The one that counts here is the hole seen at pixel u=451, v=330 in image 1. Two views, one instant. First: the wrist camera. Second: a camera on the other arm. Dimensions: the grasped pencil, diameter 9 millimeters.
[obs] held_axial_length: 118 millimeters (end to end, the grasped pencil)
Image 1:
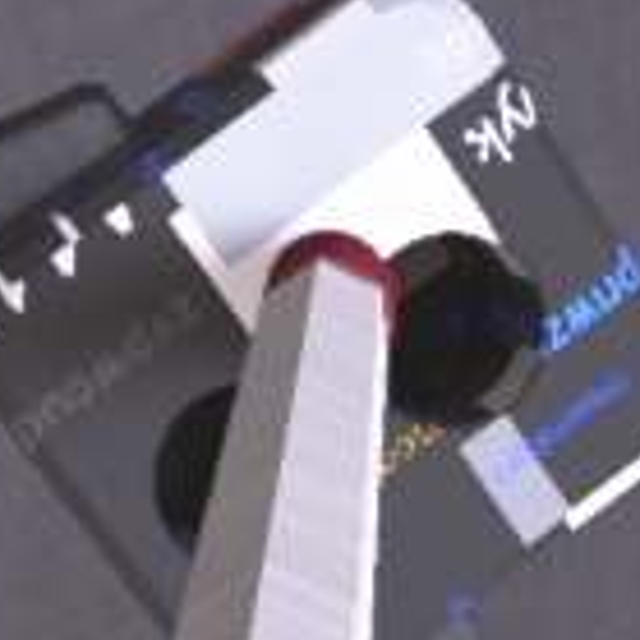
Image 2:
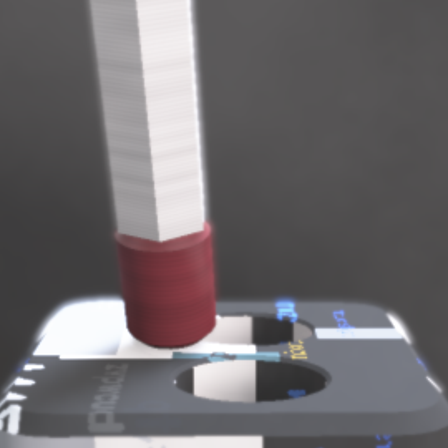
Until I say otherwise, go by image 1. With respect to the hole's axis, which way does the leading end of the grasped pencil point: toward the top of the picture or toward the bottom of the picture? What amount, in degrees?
up, 6°
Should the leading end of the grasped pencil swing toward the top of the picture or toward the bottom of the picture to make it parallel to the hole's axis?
down
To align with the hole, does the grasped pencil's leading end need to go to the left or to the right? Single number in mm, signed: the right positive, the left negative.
9
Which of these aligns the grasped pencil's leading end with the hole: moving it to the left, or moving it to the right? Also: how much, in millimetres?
right, 9 mm
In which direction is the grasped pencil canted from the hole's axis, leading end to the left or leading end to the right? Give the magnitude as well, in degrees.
right, 13°
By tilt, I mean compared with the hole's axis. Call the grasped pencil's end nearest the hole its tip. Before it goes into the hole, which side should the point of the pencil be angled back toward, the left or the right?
It should be angled back toward the left.
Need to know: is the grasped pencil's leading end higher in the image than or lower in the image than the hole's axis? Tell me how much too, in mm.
higher, 3 mm
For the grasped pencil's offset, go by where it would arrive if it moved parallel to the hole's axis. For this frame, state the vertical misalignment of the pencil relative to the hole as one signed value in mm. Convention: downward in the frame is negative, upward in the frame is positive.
+3 mm
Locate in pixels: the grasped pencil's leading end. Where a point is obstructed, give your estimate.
(330, 290)
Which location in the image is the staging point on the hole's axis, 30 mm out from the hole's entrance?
(569, 379)
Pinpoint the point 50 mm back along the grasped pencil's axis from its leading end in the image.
(301, 478)
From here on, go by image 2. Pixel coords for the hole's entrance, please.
(247, 328)
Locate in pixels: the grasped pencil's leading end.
(172, 332)
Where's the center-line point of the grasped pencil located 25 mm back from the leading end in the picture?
(148, 76)
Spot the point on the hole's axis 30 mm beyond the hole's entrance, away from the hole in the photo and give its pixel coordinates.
(246, 21)
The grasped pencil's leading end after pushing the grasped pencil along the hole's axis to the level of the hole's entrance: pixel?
(172, 341)
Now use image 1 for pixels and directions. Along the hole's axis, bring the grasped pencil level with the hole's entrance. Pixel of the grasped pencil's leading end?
(327, 289)
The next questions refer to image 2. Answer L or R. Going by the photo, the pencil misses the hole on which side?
L
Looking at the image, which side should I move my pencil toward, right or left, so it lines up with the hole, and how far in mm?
Right, 8 mm
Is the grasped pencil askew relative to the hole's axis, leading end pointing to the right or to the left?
right
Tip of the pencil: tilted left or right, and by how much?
Right by 3°
